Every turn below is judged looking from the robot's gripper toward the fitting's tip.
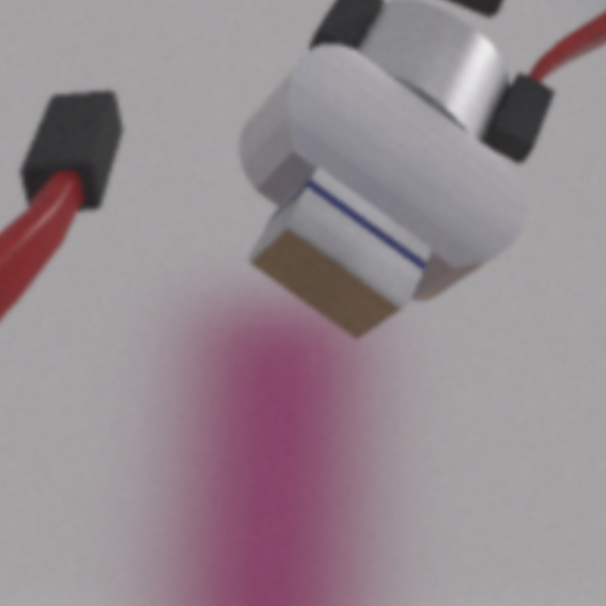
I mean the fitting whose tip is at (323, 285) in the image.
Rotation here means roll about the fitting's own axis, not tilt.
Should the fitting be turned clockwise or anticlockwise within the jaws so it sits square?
Clockwise
